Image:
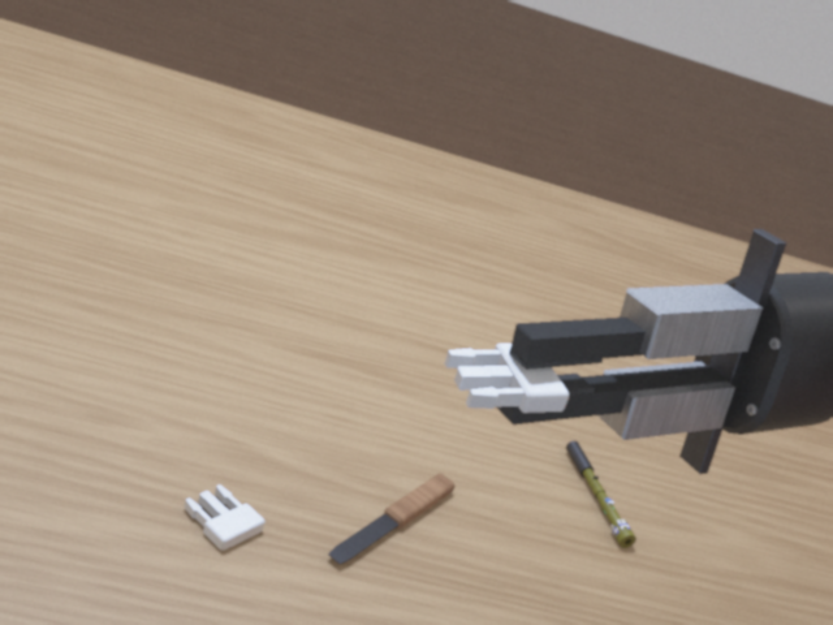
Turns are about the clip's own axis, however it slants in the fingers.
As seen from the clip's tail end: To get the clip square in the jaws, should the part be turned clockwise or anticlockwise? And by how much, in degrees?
clockwise, 9°
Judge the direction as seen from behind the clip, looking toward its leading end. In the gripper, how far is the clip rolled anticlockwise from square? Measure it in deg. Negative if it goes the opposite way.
9
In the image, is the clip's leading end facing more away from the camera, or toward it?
toward
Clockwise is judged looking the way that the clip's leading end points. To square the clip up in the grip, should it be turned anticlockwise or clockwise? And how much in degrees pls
clockwise, 9°
